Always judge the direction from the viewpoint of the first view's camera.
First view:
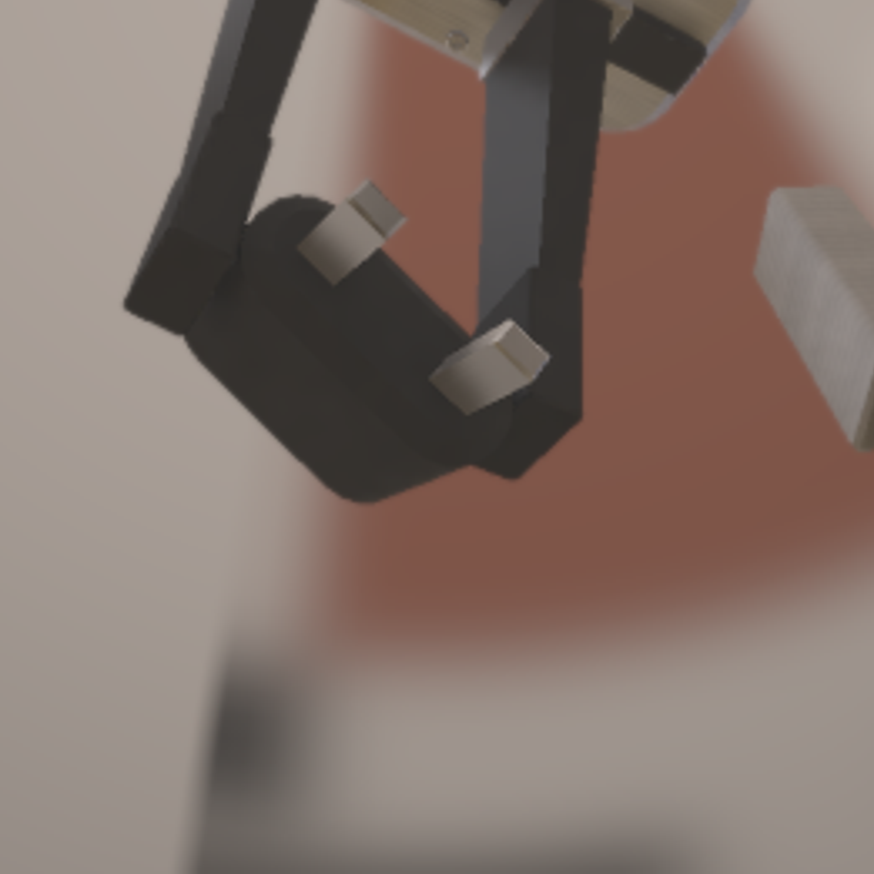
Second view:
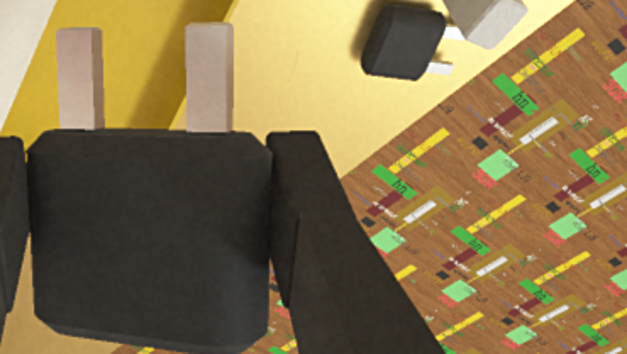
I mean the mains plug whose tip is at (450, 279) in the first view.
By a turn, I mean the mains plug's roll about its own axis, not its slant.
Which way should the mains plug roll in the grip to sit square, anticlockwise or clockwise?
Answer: Anticlockwise
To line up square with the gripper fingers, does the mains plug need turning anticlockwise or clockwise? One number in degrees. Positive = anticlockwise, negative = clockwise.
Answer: 22
